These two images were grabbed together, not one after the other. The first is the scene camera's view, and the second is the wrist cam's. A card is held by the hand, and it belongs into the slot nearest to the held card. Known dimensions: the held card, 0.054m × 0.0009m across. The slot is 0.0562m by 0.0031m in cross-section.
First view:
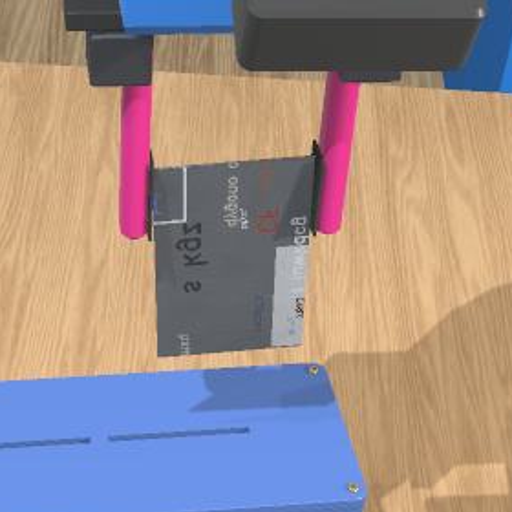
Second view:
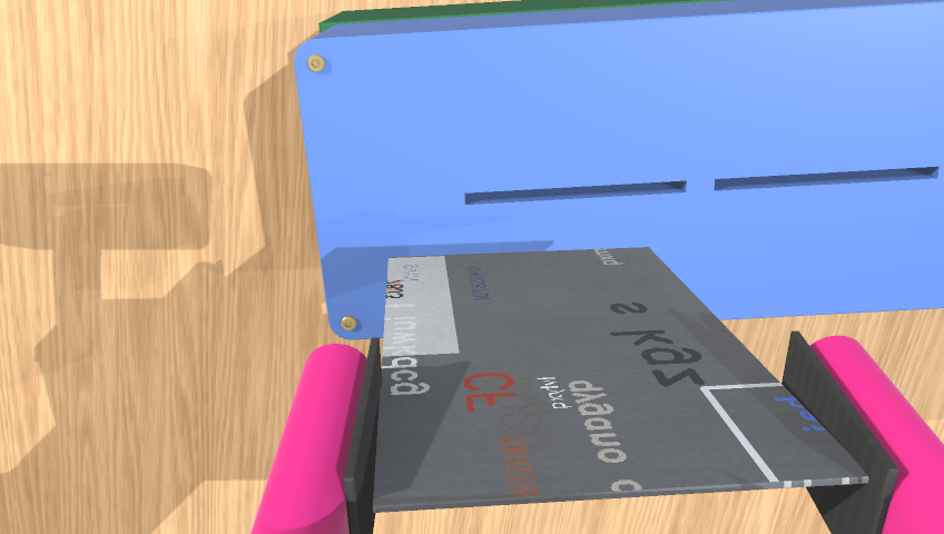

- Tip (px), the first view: (229, 351)
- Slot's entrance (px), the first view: (179, 434)
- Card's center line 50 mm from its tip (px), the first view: (231, 247)
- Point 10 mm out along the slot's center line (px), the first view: (180, 415)
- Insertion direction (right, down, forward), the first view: [-0.03, 0.72, 0.69]
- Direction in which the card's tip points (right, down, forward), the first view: [0.04, 0.68, 0.73]
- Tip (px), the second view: (519, 253)
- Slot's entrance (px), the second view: (575, 192)
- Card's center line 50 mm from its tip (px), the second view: (564, 354)
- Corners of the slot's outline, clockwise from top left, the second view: (464, 193), (686, 180), (686, 192), (465, 204)
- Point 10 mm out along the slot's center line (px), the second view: (580, 204)
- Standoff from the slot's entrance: 41.5 mm
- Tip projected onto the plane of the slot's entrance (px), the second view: (510, 196)
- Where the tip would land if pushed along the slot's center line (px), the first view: (220, 431)
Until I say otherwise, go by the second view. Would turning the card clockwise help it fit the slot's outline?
No.
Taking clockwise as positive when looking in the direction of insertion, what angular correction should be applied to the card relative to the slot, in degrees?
-2°
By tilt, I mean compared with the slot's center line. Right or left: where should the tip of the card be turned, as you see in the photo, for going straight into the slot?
right
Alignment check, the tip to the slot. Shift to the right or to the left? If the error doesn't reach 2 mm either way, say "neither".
Right
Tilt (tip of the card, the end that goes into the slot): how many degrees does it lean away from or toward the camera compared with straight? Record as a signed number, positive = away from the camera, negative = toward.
2°
